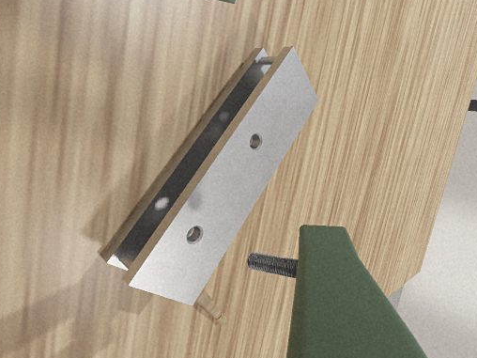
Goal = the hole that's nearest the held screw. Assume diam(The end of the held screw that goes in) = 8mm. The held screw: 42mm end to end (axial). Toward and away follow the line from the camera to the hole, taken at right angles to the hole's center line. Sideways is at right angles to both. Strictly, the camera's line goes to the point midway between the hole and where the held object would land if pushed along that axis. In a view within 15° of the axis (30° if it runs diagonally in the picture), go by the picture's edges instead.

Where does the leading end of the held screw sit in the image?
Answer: [251, 260]
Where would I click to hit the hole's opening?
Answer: [194, 235]
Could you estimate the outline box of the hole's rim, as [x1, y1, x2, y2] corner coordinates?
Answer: [187, 227, 201, 242]
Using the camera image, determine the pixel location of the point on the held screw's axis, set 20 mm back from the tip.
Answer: [287, 267]
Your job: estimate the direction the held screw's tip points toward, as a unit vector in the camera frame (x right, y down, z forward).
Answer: [-0.83, -0.01, 0.56]
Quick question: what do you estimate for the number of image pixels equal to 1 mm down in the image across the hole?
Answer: 2.0
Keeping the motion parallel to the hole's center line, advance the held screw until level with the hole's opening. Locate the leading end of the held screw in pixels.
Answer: [207, 234]
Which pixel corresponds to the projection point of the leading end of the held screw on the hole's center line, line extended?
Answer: [238, 261]
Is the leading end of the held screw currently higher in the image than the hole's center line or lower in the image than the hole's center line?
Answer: Higher
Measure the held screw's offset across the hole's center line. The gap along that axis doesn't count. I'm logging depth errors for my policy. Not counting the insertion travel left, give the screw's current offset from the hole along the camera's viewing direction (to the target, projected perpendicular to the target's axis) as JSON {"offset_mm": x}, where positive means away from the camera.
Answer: {"offset_mm": 7.6}
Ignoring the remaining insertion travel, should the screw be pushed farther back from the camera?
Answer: No.
